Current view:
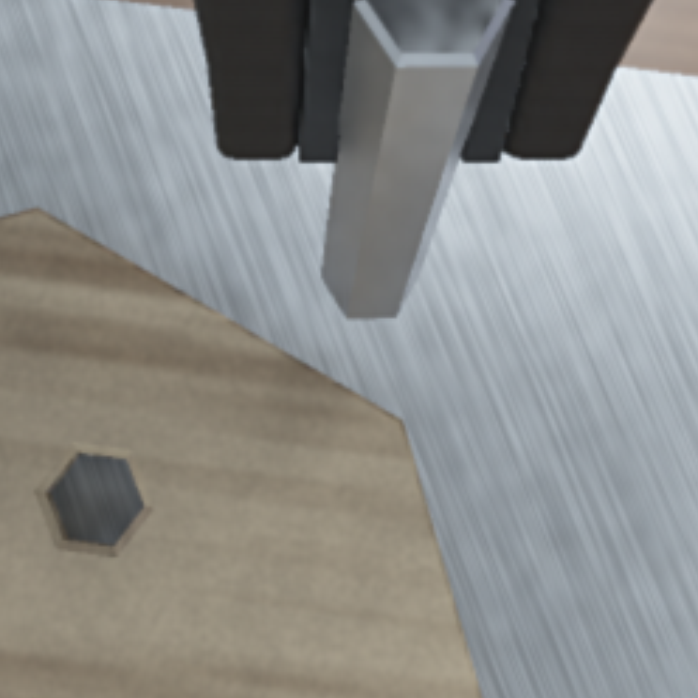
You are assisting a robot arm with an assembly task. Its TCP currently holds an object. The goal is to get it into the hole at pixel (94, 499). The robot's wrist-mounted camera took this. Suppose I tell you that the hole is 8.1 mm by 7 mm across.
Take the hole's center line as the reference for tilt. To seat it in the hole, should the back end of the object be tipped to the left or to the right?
right
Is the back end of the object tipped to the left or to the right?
left
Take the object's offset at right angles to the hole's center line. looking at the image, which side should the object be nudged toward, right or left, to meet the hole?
left
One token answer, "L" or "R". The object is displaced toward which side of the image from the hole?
R
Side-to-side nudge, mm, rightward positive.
-21 mm
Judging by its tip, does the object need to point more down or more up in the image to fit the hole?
up
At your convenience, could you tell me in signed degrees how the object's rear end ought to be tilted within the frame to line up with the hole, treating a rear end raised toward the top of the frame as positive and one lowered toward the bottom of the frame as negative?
-7°
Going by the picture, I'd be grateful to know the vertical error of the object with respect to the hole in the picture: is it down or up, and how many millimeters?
Up, 17 mm
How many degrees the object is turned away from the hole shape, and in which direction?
8° counterclockwise
